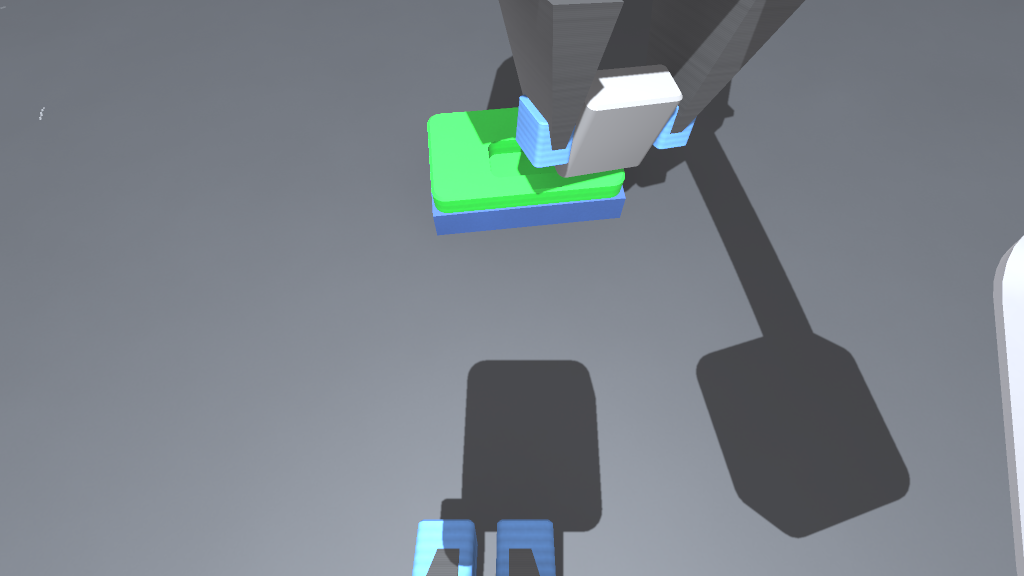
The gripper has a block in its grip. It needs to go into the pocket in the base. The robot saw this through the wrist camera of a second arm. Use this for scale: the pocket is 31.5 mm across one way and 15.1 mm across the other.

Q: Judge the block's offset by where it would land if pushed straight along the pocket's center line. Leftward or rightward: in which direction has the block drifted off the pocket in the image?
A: Rightward
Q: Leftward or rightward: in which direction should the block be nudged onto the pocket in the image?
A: Leftward
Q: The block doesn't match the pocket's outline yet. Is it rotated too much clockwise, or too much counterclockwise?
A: It's rotated too much counterclockwise.
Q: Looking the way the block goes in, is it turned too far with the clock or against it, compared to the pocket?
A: Against it
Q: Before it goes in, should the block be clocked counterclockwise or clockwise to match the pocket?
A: clockwise
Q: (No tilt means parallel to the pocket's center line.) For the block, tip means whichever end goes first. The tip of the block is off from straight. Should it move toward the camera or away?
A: away
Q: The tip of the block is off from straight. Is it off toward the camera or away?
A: toward
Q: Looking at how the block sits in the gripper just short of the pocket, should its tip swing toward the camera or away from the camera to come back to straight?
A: Its tip should swing 3° away from the camera.
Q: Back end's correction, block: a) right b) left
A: b
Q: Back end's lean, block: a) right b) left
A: a
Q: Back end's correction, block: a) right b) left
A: b
